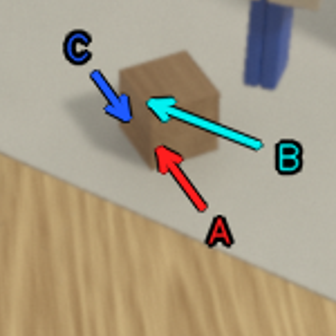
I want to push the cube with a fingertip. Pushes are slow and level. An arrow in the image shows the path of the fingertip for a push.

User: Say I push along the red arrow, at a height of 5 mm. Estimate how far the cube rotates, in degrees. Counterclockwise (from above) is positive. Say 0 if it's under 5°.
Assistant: -32
